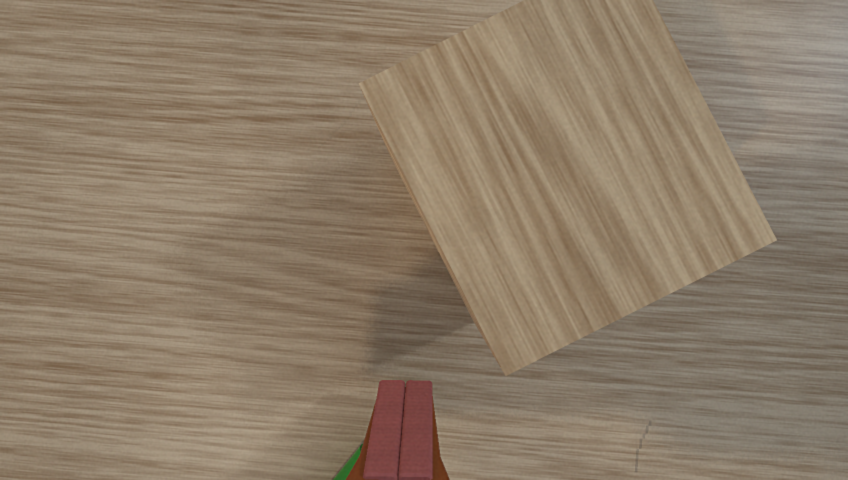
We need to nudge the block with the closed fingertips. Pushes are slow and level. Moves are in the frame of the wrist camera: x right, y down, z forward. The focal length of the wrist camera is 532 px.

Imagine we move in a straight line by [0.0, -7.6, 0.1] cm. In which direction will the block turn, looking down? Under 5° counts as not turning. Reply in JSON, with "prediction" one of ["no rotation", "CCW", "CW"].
{"prediction": "CW"}
